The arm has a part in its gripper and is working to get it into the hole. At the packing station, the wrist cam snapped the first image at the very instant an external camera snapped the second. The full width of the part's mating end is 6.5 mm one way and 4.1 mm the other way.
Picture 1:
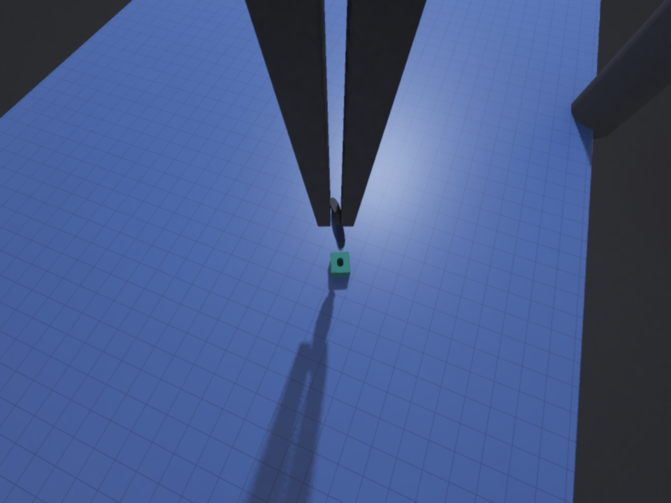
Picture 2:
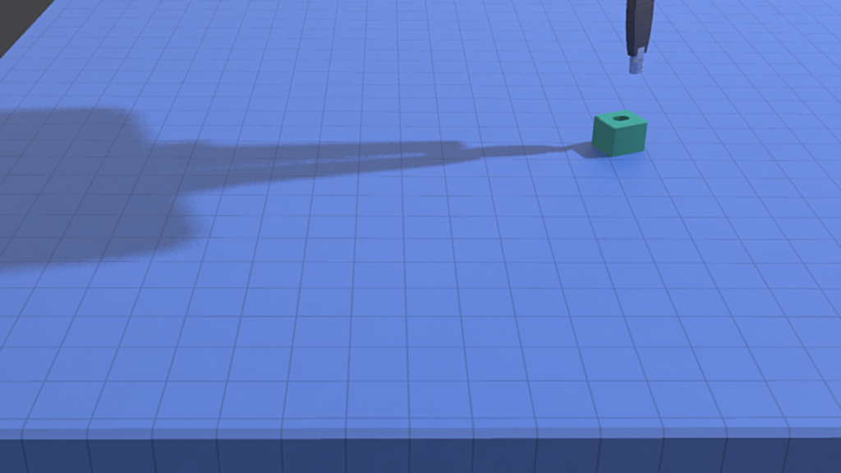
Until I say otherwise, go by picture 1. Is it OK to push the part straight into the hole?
No. Tilt the part's rear end 3 degrees right, pivoting on its bottom. Twist it 17 degrees clockwise, as seen from its rear end. Shift the part 0.47 cm closer to the camera. Then slide it straight in.
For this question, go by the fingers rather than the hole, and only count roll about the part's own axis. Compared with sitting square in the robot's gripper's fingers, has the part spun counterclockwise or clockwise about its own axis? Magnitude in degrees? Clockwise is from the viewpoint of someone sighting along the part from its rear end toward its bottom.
Counterclockwise, 20 degrees
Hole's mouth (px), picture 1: [340, 262]
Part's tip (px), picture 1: [340, 247]
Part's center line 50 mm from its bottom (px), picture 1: [336, 214]
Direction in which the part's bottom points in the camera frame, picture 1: [0.06, 0.35, 0.94]
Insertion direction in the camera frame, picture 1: [0.01, 0.37, 0.93]
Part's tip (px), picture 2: [635, 72]
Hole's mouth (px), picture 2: [621, 118]
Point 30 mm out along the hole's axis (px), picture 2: [628, 48]
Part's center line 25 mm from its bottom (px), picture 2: [639, 11]
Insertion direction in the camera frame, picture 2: [-0.02, 0.88, 0.47]
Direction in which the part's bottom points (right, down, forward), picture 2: [0.03, 0.89, 0.45]
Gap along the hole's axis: 1.94 cm
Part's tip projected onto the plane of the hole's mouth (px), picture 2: [630, 116]
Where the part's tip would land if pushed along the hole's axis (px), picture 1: [339, 256]
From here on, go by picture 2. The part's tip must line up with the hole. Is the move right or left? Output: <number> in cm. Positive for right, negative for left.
-0.38
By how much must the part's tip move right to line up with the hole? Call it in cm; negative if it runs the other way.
-0.38
